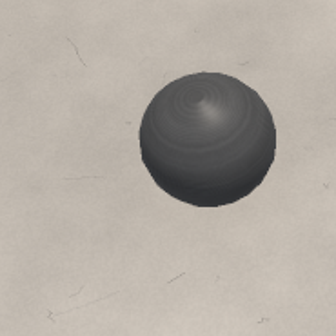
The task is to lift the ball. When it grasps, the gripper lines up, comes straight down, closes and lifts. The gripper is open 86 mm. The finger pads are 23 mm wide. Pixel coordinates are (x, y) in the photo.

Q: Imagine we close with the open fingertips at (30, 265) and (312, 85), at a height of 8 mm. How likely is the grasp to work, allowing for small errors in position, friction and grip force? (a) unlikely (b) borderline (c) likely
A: c
